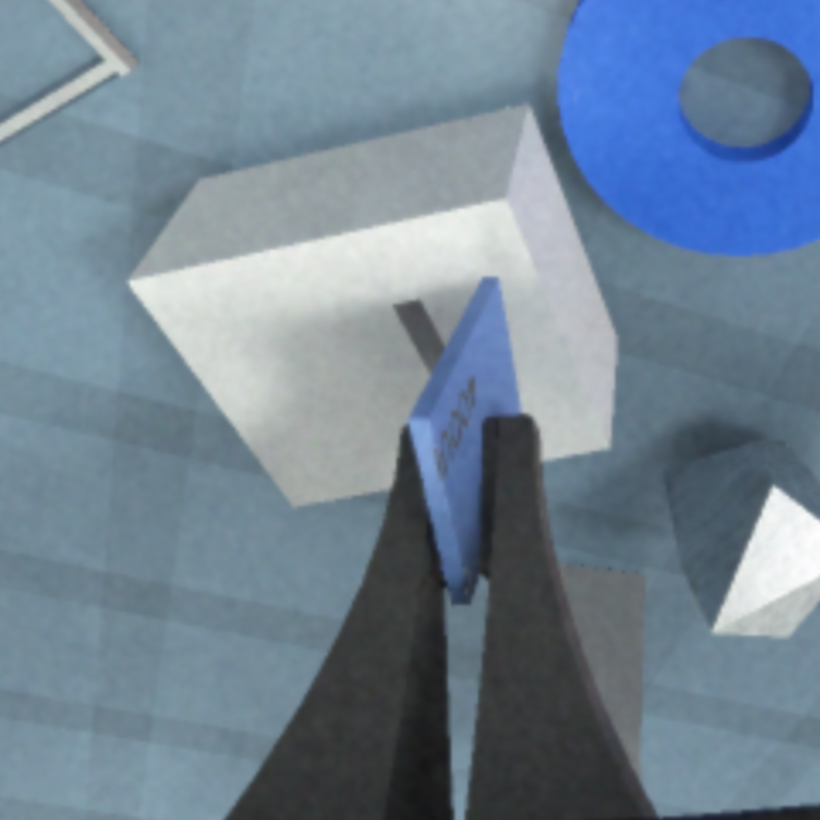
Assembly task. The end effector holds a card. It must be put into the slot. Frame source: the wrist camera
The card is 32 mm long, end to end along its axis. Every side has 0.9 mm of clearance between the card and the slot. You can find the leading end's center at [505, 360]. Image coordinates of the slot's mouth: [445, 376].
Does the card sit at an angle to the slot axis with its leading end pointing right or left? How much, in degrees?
6° right

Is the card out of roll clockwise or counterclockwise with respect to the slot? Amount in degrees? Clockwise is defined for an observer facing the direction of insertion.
10° clockwise

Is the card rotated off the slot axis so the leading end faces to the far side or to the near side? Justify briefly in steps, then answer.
If it were straight, the card would be seen about 41° from end-on
It's seen about 33° from end-on
Its tail end leans 41 - 33 = 8° to the near side, so its leading end points to the far side
So: Far side

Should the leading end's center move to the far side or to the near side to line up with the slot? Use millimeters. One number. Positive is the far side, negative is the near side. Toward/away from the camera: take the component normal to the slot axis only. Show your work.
Leading end at [505, 360], slot at [445, 376]
Gap along the axis ≈ 2.3 mm
Pushed straight in, it lands at [507, 349]
Its miss has a component of 39.8 px to the near side
Scale that way ≈ 5.66 px/mm
Offset = 39.8 / 5.66 = 7.0 mm
So: 7.0
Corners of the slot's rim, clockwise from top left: [392, 305], [420, 299], [493, 440], [468, 445]
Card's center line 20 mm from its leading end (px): [468, 450]
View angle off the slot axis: 43°
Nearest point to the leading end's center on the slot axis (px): [442, 388]
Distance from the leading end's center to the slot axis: 10.0 mm
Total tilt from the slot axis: 11°
